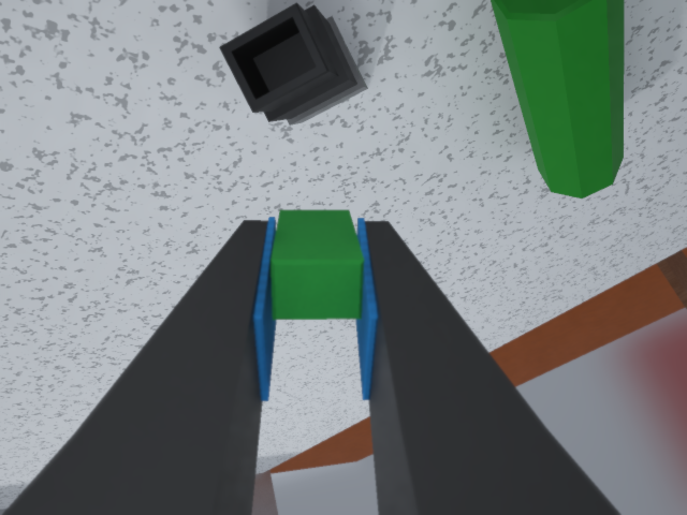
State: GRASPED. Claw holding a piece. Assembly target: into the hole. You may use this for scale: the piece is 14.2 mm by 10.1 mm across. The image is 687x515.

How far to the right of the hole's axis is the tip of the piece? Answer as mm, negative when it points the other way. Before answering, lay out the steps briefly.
Leading end at (314, 232), hole at (273, 59)
Gap along the axis ≈ 12.5 mm
Pushed straight in, it lands at (322, 219)
Its miss has a component of 45.0 px right
Scale that way ≈ 4.42 px/mm
Offset = 45.0 / 4.42 = 10.2 mm
Final answer: 10.2

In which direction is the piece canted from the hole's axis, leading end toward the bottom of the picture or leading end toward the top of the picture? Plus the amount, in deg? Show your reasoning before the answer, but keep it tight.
Leading end at (314, 232)
30 mm back along its center line: (317, 290)
If it were straight, that would be at (286, 278)
The difference has a component of 11.9 px toward the bottom of the picture
At about 6.09 px/mm, that's 11.9 / 6.09 = 2.0 mm
Its back end leans asin(2.0 / 30) = 4° that way, so its leading end points toward the top of the picture
Final answer: up, 4°

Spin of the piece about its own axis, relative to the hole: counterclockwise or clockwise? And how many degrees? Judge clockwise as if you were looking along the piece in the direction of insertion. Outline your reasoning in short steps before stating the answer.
Across its leading end, its midline runs from (283, 232) to (345, 232)
Matched to the hole, that would run from (287, 246) to (342, 218)
So it's rolled about 28° clockwise
Final answer: clockwise, 28°

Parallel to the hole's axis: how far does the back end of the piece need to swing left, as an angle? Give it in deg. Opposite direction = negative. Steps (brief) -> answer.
Leading end at (314, 232)
30 mm back along its center line: (317, 290)
If it were straight, that would be at (286, 278)
The difference has a component of 30.9 px right
At about 6.38 px/mm, that's 30.9 / 6.38 = 4.8 mm
Its back end leans asin(4.8 / 30) = 9° that way, so its leading end points left
Final answer: 9

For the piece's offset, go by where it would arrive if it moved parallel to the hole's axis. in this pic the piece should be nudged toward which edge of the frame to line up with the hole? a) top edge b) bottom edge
a

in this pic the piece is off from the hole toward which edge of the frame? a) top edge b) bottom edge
b

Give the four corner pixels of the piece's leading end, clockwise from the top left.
(282, 211), (346, 211), (345, 252), (283, 252)

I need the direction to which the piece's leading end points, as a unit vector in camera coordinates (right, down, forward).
[-0.07, -0.35, 0.94]

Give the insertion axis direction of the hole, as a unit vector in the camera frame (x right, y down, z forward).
[0.09, -0.28, 0.95]

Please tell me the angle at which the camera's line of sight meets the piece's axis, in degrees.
17°

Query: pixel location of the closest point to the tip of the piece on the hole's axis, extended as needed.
(259, 54)
